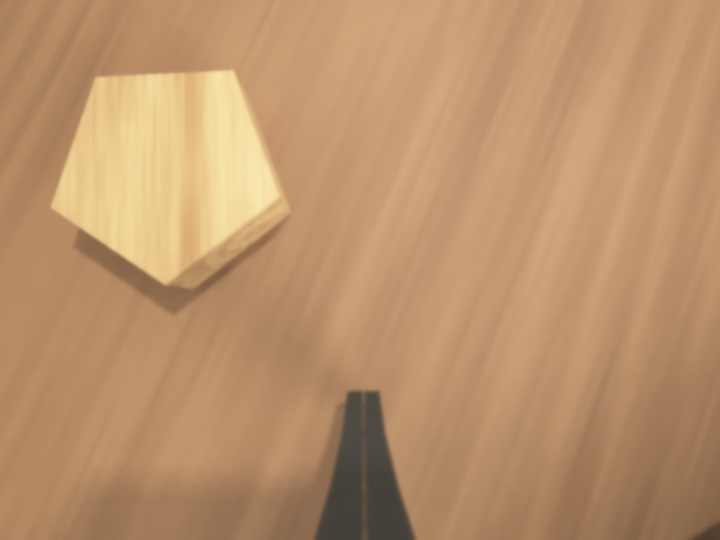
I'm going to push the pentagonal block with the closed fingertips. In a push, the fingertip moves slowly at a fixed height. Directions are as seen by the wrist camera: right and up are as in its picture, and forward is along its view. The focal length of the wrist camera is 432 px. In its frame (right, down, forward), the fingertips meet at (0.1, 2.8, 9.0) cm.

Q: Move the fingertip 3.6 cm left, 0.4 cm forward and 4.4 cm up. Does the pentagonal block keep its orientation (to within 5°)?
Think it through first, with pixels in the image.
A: The push goes from (363, 406) to (198, 198).
In the image, it goes mostly up.
The center of mass is at (179, 176).
The push's line passes through the center of mass.
Pushing up, through the center of mass, slides it with almost no turn.
Answer: Yes

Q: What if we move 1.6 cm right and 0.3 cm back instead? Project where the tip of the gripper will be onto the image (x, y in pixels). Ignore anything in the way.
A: (443, 411)
